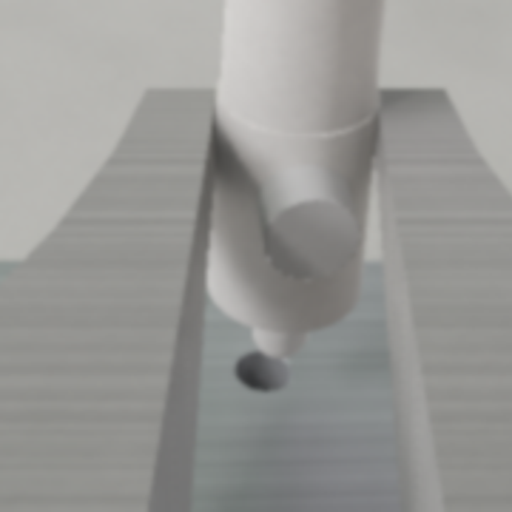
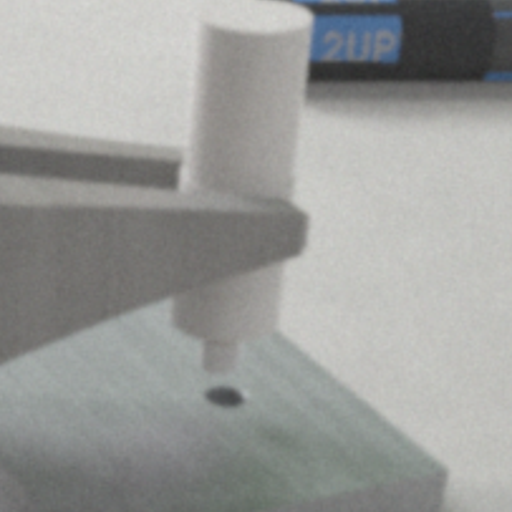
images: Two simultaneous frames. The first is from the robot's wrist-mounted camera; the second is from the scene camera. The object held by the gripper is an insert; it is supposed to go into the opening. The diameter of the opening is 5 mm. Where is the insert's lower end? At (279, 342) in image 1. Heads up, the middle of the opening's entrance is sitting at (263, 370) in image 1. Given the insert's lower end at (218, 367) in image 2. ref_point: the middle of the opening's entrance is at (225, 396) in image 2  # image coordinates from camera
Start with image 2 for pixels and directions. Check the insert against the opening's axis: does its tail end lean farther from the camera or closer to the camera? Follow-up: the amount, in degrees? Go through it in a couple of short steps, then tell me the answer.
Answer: If it were straight, the insert would be seen about 62° from end-on
It's seen about 64° from end-on
Its tail end leans 64 - 62 = 2° farther from the camera, so its tip points closer to the camera
Answer: farther, 2°
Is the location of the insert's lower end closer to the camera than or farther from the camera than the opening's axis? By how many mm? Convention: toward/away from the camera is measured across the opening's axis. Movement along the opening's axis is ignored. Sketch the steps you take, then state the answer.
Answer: Image 2: tip at (218, 367), opening at (225, 396)
Image 1: tip at (279, 342), opening at (263, 370)
Let g be the gap along the axis, d the offset away from image 2's camera, and s the offset to the right in image 2
s ≈ -1.3 mm
In image 2 it looks 3.3 mm out along the axis: 0.88 g + 0.48 d = 3.3
In image 1 it looks 1.1 mm across the axis (right is positive): -0.93 d + 0.37 s = 1.1
Solving: g = 4.7 mm, d = -1.7 mm
Answer: closer, 1.7 mm
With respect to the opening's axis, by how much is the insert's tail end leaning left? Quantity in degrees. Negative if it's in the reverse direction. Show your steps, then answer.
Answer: Tip at (218, 367)
30 mm back along its center line: (243, 123)
If it were straight, that would be at (248, 127)
The difference has a component of 5.3 px left
At about 9.19 px/mm, that's 5.3 / 9.19 = 0.6 mm
Its tail end leans asin(0.6 / 30) = 1° that way, so its tip points right
Answer: 1
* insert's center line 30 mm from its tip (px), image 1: (303, 26)
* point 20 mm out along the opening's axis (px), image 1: (287, 174)
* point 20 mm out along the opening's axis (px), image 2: (245, 244)
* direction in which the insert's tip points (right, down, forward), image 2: [0.01, 0.85, 0.53]
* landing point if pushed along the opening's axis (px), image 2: (214, 402)
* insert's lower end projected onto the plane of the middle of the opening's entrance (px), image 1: (274, 386)
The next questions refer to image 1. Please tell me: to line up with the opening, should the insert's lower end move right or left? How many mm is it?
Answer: left, 1.1 mm
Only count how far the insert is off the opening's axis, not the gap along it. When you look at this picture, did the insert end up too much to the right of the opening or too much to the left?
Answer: right
